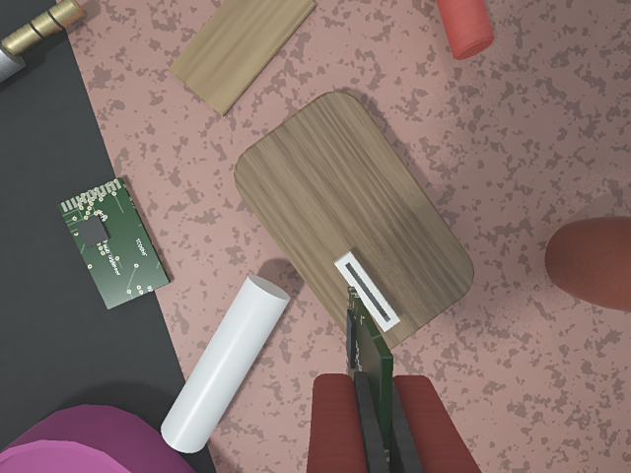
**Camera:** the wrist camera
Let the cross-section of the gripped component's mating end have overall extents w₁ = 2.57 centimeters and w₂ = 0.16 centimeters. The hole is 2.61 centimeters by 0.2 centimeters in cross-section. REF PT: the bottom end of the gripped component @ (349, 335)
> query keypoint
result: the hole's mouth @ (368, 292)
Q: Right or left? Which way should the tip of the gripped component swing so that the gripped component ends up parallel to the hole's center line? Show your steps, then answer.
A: Tip at (349, 335)
10 mm back along its center line: (354, 350)
If it were straight, that would be at (355, 351)
The difference has a component of 1.8 px left
At about 4.41 px/mm, that's 1.8 / 4.41 = 0.4 mm
Its back end leans asin(0.4 / 10) = 2° that way, so its tip points right
Answer: Left

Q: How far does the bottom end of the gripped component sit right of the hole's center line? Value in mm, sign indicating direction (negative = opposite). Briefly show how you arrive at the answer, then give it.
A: Tip at (349, 335), hole at (368, 292)
Gap along the axis ≈ 35.6 mm
Pushed straight in, it lands at (336, 301)
Its miss has a component of 31.7 px left
Scale that way ≈ 2.76 px/mm
Offset = 31.7 / 2.76 = 11.5 mm
Answer: -11.5

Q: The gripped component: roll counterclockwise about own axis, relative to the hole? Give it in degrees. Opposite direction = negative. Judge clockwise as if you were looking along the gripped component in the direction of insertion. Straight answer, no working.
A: -37

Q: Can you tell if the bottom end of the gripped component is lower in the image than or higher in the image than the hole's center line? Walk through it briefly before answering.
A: Tip at (349, 335), hole at (368, 292)
Gap along the axis ≈ 35.6 mm
Pushed straight in, it lands at (336, 301)
Its miss has a component of 9.0 px down in the image
Scale that way ≈ 2.74 px/mm
Offset = 9.0 / 2.74 = 3.3 mm
Answer: Lower

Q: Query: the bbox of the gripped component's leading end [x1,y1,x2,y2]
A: [345, 285, 354, 385]

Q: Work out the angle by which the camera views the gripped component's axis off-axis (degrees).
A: 20 deg

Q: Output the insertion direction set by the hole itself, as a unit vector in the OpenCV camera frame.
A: [-0.04, -0.05, 1.00]

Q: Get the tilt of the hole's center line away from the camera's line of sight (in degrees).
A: 16 deg
